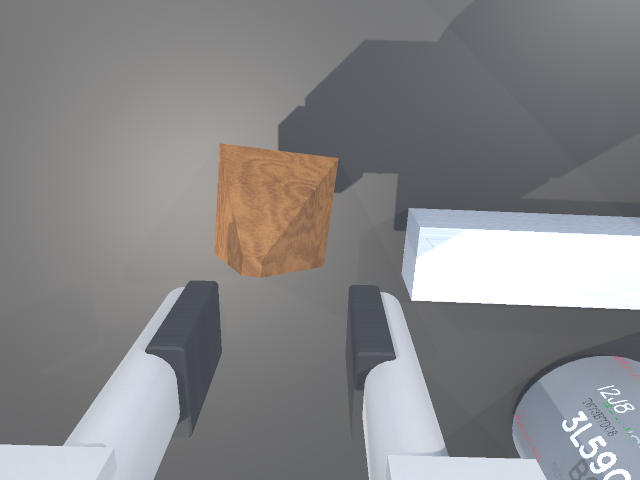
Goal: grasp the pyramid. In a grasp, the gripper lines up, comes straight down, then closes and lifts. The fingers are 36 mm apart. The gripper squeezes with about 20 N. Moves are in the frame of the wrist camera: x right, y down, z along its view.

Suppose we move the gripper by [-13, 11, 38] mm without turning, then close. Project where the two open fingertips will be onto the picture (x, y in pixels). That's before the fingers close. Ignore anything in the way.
[206, 332] and [304, 334]

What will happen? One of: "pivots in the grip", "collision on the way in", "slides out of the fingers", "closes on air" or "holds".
closes on air

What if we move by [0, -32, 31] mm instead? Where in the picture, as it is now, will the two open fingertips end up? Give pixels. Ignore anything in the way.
[239, 213] and [341, 216]

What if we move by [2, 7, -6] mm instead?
[221, 349] and [353, 353]

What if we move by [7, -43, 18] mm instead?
[253, 175] and [365, 178]
